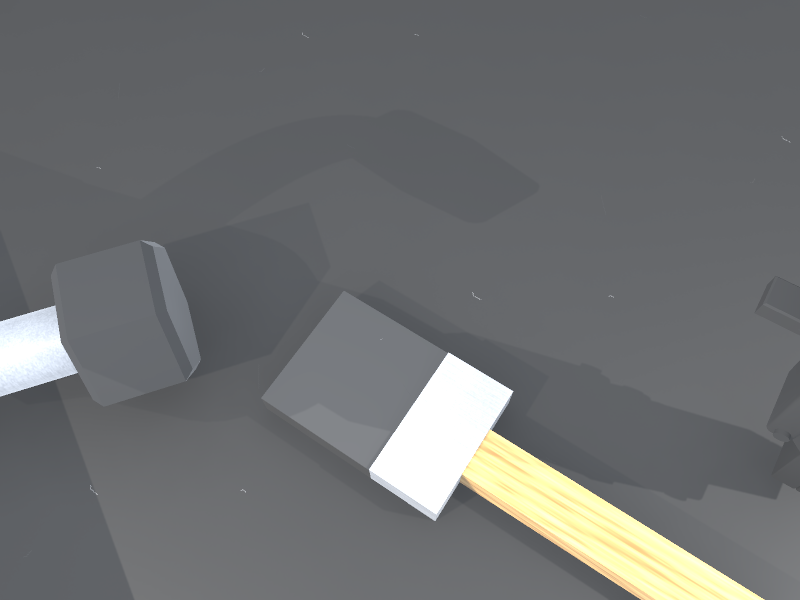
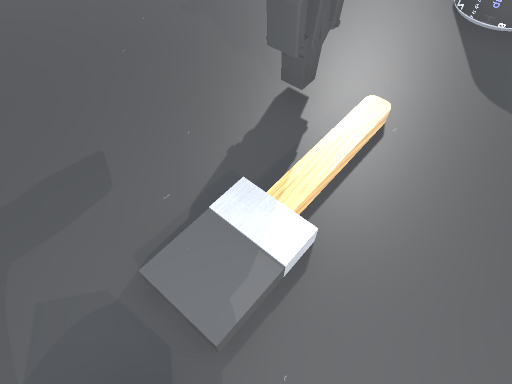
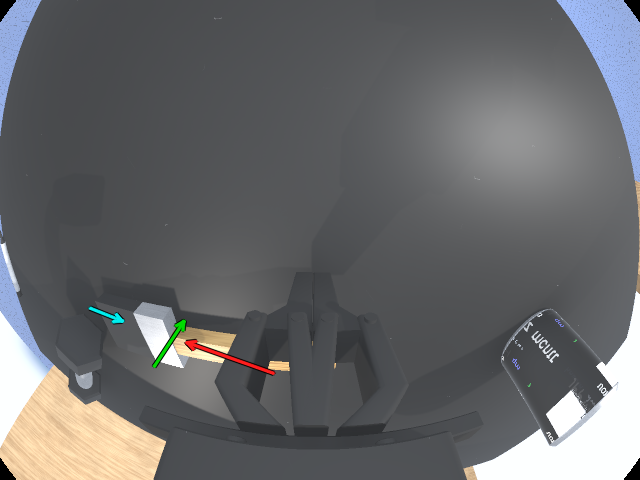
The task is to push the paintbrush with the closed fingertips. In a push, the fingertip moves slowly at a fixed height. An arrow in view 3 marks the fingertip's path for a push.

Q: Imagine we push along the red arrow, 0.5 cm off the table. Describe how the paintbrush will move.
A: It slides, and turns counterclockwise by about 10° (seen from above).

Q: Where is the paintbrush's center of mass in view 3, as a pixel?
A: (177, 339)
